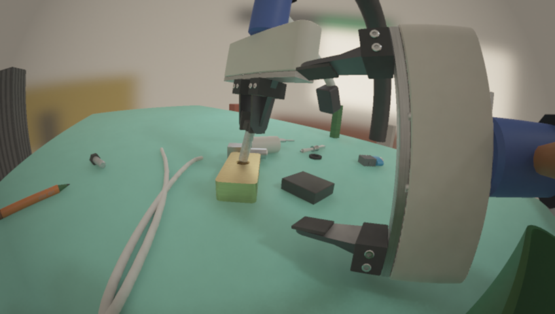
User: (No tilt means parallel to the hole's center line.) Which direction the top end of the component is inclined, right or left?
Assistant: It is inclined to the right.
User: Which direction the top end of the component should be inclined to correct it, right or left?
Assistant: It should be inclined to the left.
